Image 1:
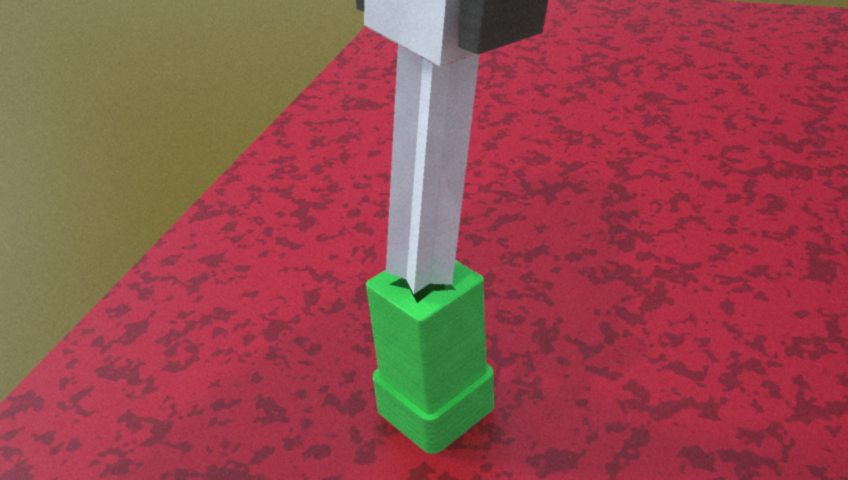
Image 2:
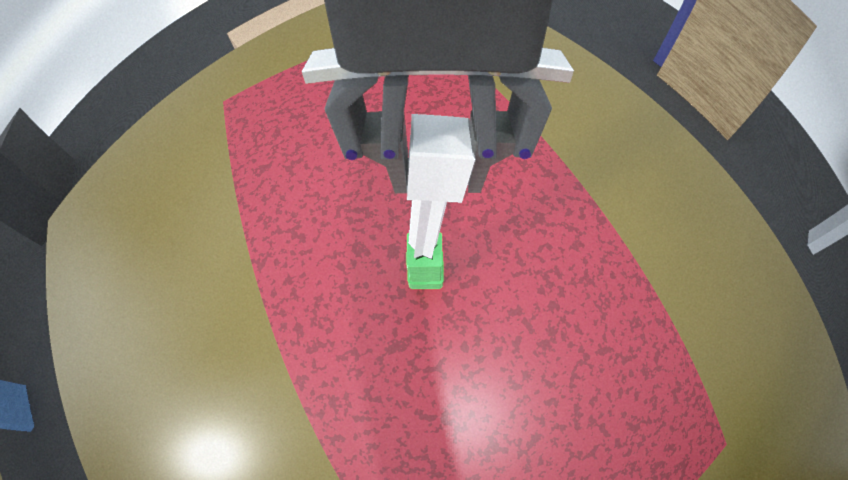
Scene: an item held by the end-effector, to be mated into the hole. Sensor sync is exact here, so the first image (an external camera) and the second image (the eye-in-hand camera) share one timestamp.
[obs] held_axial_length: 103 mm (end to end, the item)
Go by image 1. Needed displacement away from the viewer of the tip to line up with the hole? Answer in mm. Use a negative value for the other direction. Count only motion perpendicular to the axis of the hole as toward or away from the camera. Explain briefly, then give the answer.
Image 1: tip at (421, 271), hole at (424, 279)
Image 2: tip at (422, 247), hole at (424, 248)
Let g be the gap along the axis, d the offset away from image 1's camera, and s the offset to the right in image 1
s ≈ -0.7 mm
In image 1 it looks 2.4 mm out along the axis: 0.77 g + 0.64 d = 2.4
In image 2 it looks -1.1 mm across the axis (right is positive): -0.73 d + 0.68 s = -1.1
Solving: g = 2.4 mm, d = 0.9 mm
Answer: -0.9
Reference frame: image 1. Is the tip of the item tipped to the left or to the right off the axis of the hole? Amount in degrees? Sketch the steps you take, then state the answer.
Tip at (421, 271)
50 mm back along its center line: (434, 115)
If it were straight, that would be at (406, 113)
The difference has a component of 27.8 px to the right
At about 4.07 px/mm, that's 27.8 / 4.07 = 6.8 mm
Its rear end leans asin(6.8 / 50) = 8° that way, so its tip points to the left
Answer: left, 8 deg
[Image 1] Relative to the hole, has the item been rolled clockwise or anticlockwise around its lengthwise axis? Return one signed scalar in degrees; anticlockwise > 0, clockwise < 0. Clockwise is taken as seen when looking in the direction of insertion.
0
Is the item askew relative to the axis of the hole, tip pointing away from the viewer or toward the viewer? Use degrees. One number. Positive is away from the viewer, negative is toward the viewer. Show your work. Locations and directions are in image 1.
Tip at (421, 271)
50 mm back along its center line: (434, 115)
If it were straight, that would be at (406, 113)
The difference has a component of 2.4 px toward the viewer
At about 1.96 px/mm, that's 2.4 / 1.96 = 1.2 mm
Its rear end leans asin(1.2 / 50) = 1° that way, so its tip points away from the viewer
Answer: 1
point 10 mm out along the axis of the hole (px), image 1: (421, 252)
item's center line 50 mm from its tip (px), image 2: (429, 205)
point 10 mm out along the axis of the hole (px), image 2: (424, 243)
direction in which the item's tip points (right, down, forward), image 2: [-0.08, 0.47, 0.88]
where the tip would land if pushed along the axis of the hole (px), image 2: (422, 248)
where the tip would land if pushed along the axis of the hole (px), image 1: (421, 278)
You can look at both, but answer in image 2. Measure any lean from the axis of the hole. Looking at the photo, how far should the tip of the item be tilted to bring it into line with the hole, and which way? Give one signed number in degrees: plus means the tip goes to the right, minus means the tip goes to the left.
6°
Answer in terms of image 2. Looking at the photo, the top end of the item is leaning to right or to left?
right
